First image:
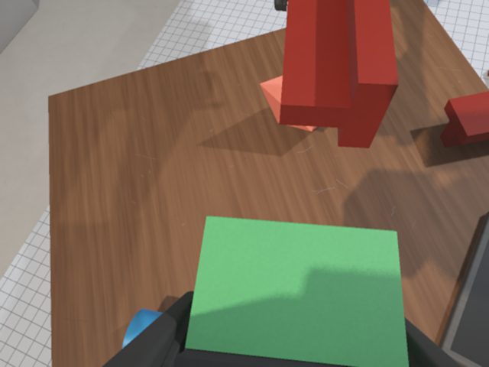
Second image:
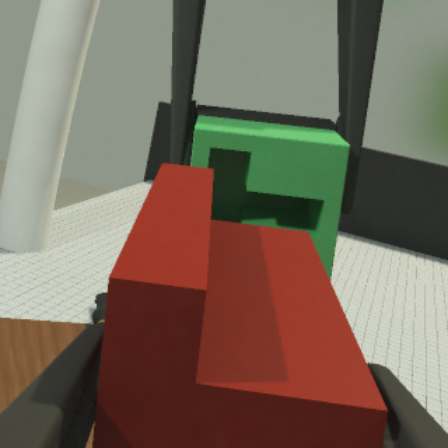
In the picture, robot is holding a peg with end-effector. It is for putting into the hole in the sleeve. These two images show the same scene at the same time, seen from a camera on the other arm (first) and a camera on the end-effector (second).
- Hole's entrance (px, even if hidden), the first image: [292, 251]
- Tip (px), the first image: [330, 117]
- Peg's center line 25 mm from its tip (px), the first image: [330, 67]
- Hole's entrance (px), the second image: [262, 211]
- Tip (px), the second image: [229, 245]
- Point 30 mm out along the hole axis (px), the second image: [267, 240]
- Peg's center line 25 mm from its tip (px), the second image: [230, 280]
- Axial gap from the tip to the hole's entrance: 52 mm
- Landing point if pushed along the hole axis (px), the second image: [228, 195]
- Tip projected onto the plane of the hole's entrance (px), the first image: [330, 251]
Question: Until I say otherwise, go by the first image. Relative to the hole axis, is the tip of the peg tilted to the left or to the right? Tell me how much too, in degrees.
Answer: 0 degrees
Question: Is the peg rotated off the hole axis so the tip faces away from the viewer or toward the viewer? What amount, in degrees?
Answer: 1 degree away
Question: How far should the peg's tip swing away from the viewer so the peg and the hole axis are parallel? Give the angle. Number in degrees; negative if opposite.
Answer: -1
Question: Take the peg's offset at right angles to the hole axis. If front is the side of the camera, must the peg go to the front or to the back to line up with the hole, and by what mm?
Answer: To the back, 3 mm.
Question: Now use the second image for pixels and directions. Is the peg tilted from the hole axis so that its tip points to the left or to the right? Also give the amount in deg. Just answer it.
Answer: 0 degrees
